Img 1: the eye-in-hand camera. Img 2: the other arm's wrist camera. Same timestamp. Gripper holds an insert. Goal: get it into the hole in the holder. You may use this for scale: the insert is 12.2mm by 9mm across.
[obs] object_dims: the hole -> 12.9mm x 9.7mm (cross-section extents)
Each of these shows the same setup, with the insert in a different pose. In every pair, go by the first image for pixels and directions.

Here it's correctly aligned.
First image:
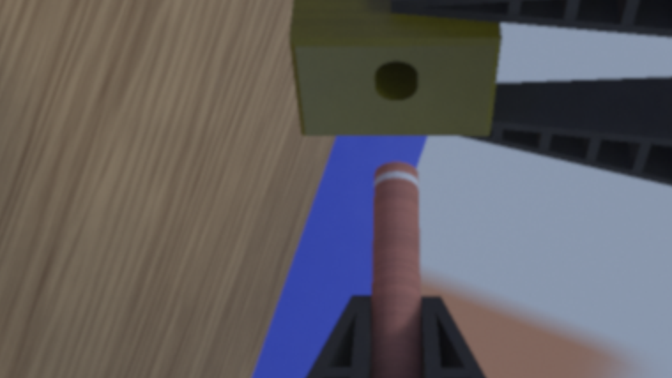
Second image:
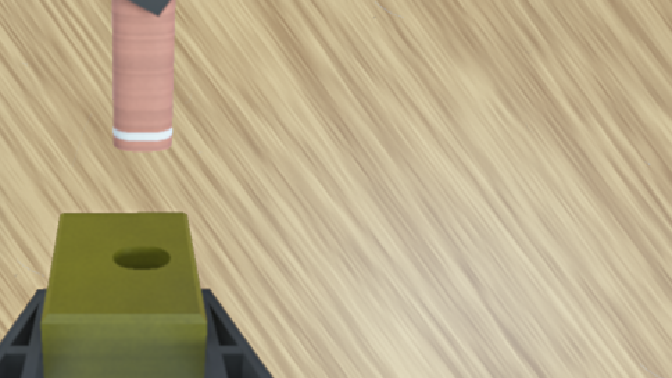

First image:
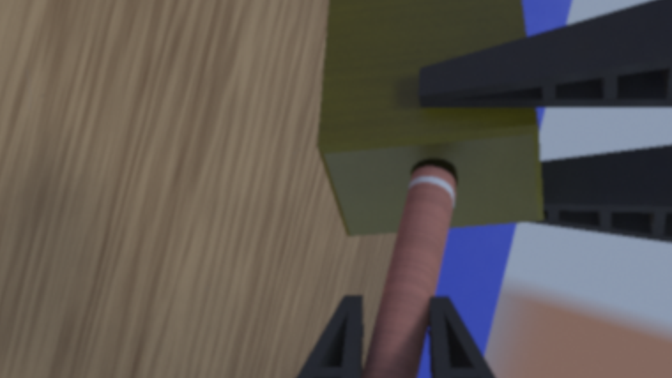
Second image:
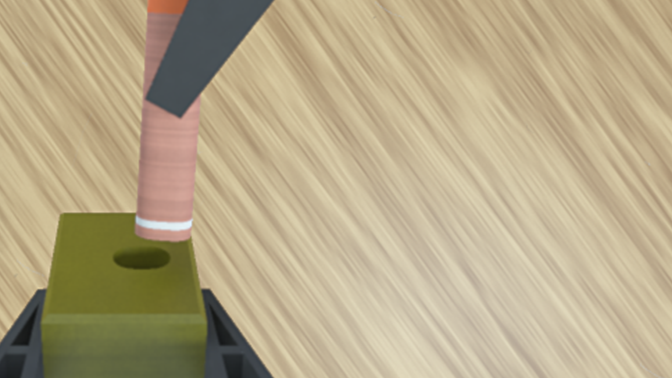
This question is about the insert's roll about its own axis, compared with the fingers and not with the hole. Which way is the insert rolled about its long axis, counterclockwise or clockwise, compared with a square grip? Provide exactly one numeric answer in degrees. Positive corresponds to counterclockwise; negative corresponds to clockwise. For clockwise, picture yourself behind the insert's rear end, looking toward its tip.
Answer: 4
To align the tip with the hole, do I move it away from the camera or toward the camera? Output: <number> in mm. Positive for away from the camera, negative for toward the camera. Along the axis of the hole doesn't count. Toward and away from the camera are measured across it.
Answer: 5
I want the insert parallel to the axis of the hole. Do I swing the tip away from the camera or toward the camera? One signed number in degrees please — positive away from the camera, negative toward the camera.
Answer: -2
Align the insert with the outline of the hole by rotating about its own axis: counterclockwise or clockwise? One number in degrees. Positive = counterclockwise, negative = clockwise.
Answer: 4
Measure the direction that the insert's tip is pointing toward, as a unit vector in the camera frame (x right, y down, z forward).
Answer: [0.22, -0.72, 0.66]
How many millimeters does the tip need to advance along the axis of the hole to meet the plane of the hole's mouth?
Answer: 6 mm

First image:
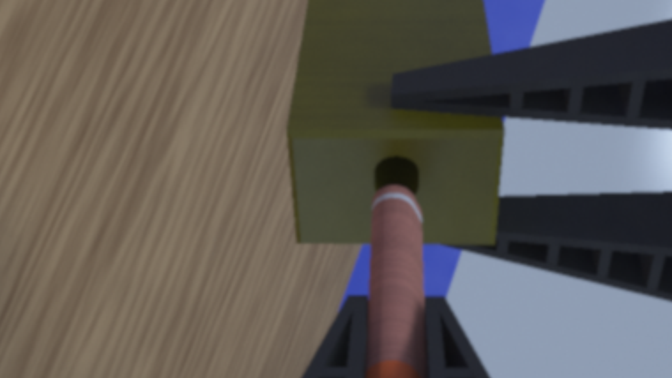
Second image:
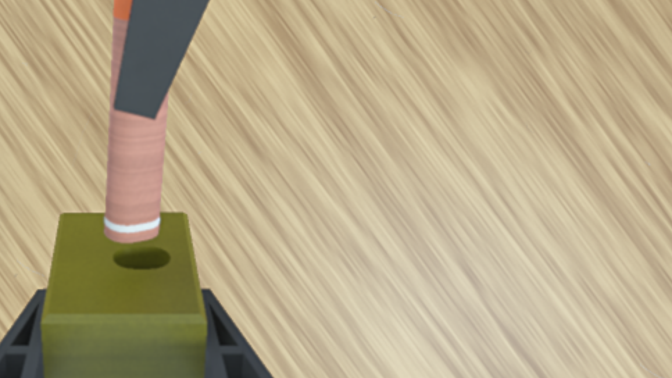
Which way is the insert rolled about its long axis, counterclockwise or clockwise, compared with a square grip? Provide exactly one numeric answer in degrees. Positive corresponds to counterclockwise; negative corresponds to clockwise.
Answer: 25
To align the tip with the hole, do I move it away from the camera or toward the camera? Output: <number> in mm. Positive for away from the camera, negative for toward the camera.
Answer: -2
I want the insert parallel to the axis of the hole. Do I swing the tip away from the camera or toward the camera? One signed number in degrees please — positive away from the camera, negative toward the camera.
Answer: -3
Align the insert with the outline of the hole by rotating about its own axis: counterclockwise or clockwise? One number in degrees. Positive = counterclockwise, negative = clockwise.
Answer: -25
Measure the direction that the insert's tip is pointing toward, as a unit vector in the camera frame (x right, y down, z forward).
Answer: [0.03, -0.56, 0.83]
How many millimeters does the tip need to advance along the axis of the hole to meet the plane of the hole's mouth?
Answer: 7 mm

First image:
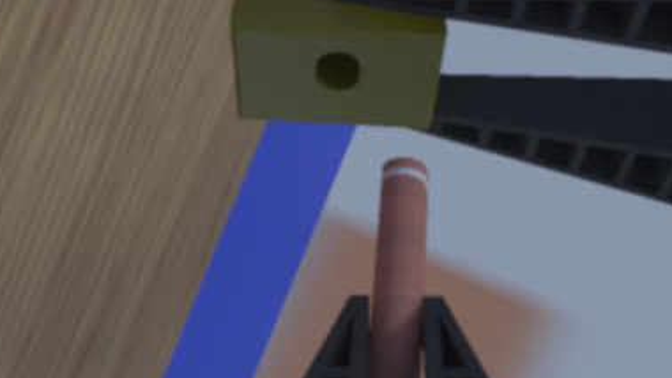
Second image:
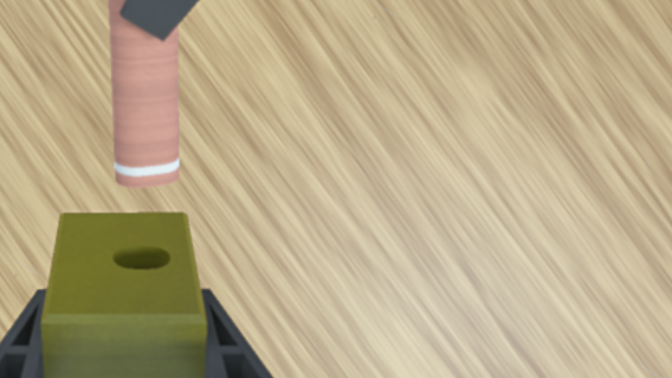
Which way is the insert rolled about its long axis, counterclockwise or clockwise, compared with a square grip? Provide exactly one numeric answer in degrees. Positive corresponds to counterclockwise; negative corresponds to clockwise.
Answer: 9
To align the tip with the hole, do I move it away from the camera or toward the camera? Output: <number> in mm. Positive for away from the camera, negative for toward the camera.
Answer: 0
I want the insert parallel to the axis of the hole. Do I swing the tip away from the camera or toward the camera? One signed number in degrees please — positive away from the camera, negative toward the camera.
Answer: 1
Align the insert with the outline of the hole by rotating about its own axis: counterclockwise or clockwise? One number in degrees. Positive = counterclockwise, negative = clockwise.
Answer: -14
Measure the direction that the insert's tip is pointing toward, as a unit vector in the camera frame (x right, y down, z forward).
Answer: [0.07, -0.82, 0.57]
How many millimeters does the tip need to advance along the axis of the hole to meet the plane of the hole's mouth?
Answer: 26 mm

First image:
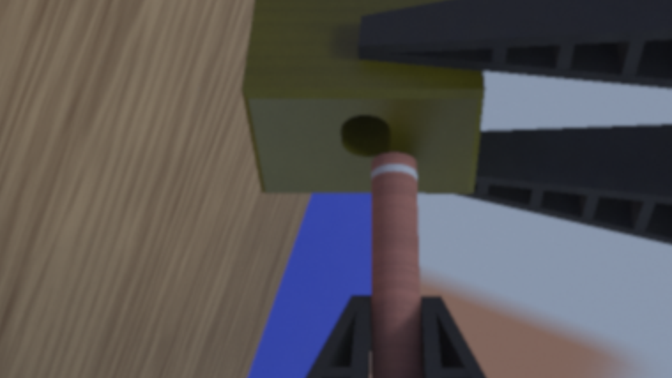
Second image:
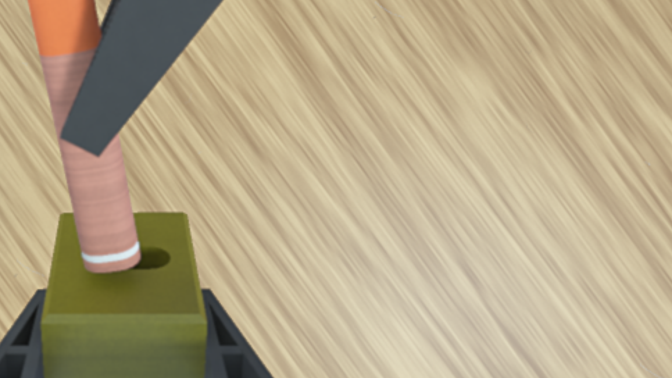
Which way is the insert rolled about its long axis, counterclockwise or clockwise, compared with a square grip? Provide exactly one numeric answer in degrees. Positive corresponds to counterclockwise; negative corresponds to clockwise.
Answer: 0
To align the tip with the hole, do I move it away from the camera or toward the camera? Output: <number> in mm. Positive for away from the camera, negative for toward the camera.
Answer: -6
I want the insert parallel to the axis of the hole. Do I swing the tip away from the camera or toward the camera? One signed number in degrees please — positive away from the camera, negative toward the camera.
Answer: 9
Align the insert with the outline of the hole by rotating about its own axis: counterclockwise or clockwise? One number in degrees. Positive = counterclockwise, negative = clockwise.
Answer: 0
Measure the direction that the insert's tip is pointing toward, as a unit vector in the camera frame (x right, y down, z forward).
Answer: [0.00, -0.86, 0.51]
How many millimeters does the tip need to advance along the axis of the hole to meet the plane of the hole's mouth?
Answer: 3 mm
